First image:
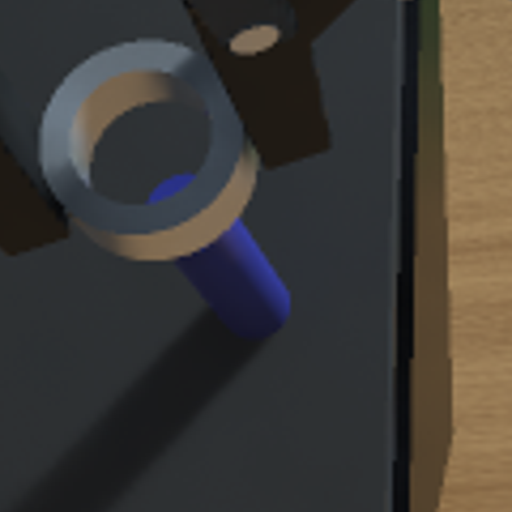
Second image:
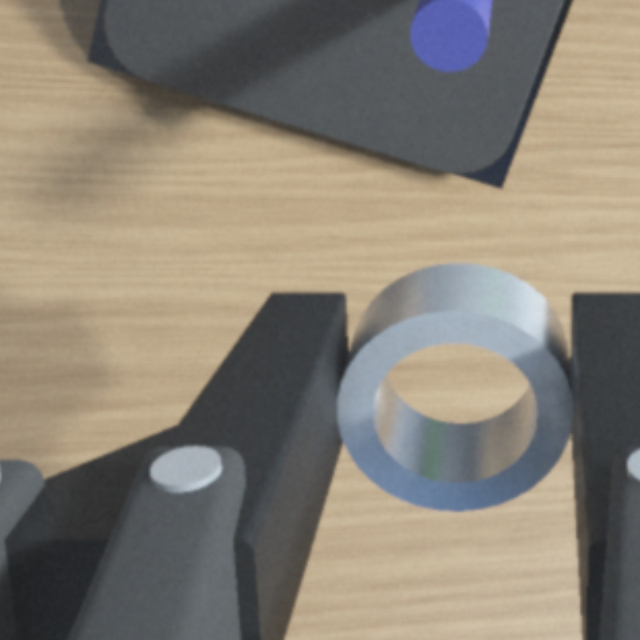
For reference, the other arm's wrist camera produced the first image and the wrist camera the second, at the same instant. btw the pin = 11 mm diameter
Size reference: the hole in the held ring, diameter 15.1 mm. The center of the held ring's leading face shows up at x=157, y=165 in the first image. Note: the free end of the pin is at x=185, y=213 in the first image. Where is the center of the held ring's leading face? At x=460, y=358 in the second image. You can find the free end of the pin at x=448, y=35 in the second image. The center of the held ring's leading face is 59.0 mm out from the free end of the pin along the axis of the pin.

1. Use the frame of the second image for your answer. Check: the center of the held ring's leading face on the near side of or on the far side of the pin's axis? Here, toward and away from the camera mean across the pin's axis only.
Far side
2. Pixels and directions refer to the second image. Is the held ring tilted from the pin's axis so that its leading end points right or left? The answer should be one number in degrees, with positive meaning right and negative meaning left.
0
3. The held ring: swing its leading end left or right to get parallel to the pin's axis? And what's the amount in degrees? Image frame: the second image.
0°
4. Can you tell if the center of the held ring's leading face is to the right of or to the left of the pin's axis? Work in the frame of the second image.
Right
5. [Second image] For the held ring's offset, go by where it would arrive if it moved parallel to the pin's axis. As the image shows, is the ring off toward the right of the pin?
Yes
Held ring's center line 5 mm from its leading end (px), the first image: x=148, y=150
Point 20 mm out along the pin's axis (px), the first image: x=155, y=172
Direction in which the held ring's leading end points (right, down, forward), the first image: [0.33, 0.33, 0.89]
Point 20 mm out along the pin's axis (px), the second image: x=437, y=89
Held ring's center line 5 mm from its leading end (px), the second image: x=457, y=388
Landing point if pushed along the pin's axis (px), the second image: x=485, y=116
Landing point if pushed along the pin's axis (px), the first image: x=248, y=288
